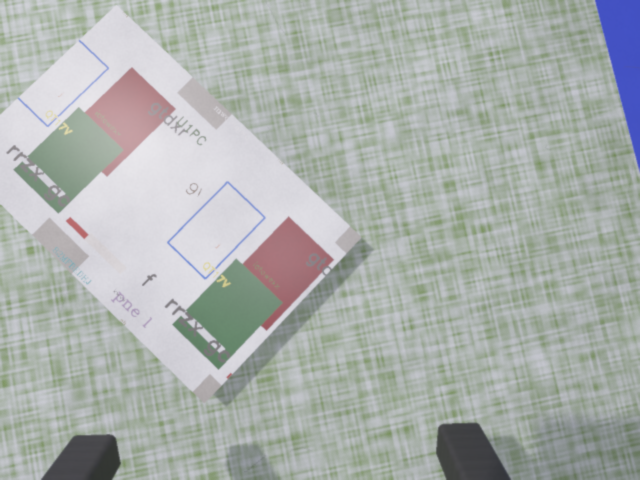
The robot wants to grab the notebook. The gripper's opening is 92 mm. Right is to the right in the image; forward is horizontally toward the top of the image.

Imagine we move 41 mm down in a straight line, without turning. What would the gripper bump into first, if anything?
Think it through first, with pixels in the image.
Path of the gripper's tip: [279, 443] to [287, 396]
Height above the table: 60 mm to 18 mm
Nothing is in the way.
Answer: Nothing
